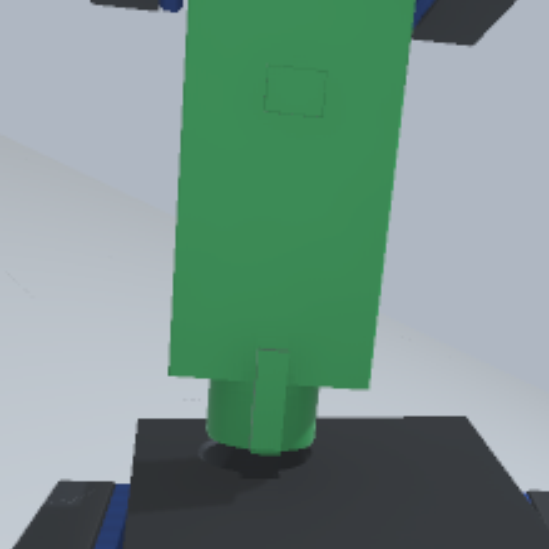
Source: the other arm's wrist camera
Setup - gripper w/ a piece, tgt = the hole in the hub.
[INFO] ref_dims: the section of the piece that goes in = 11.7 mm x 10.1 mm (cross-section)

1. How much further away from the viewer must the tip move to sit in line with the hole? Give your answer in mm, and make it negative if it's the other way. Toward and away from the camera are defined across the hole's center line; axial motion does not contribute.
5.2
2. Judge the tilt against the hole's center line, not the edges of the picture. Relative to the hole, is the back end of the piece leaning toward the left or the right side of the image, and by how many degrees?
Toward the right side, 4 degrees
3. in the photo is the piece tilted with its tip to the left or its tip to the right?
left
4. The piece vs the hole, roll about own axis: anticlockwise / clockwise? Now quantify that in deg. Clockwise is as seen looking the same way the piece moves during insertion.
0°
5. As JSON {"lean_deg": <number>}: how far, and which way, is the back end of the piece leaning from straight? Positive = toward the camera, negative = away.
{"lean_deg": -7}
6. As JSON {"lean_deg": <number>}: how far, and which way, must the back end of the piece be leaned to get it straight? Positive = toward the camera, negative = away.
{"lean_deg": 7}
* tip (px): (259, 438)
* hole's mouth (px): (255, 451)
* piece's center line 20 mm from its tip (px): (278, 215)
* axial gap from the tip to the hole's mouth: 3.2 mm
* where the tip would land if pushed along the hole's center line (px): (259, 470)
